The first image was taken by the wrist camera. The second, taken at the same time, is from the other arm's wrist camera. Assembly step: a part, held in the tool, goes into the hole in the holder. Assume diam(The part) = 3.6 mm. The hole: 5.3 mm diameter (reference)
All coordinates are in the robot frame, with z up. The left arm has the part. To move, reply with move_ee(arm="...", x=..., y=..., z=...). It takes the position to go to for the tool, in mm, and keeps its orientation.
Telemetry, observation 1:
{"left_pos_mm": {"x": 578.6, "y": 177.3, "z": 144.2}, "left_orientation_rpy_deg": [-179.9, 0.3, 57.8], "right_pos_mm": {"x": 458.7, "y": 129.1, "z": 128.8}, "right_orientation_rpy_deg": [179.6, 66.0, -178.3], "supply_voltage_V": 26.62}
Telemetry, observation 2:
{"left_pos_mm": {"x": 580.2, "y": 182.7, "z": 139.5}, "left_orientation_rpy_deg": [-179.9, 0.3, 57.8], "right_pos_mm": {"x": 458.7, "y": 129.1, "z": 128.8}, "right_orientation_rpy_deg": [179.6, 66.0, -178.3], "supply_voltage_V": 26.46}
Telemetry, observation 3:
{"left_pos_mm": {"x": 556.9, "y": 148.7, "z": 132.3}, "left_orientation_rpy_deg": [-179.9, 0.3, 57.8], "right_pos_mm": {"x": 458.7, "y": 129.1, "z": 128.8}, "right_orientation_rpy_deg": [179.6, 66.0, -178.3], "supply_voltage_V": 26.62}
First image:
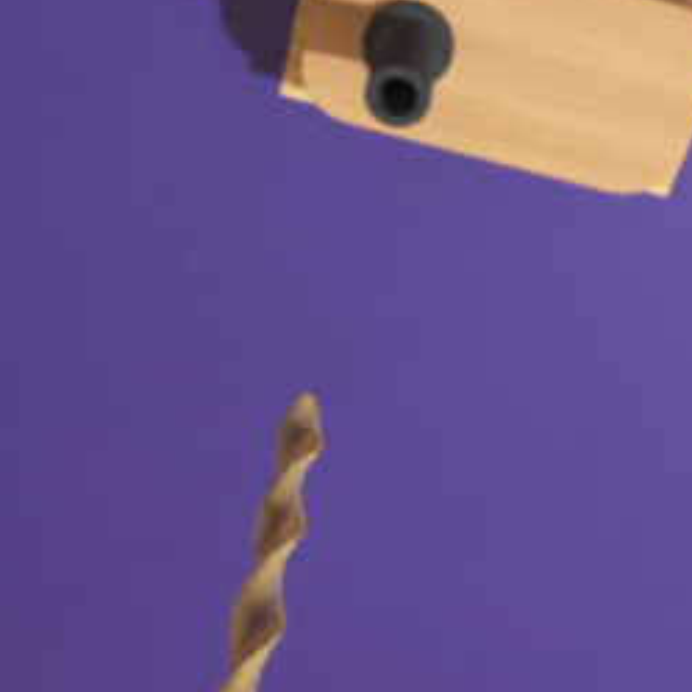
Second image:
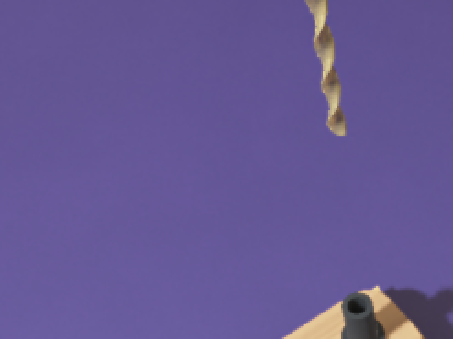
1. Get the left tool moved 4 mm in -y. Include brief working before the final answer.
Now at {"x": 556.9, "y": 148.7, "z": 132.3}
Move by {"x": 0.0, "y": -4.0, "z": 0.0}
x: 556.9 + 0.0 = 556.9
y: 148.7 - 4.0 = 144.7
z: 132.3 + 0.0 = 132.3
Answer: move_ee(arm="left", x=556.9, y=144.7, z=132.3)
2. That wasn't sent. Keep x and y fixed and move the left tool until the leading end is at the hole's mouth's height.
move_ee(arm="left", x=556.9, y=148.7, z=69.5)
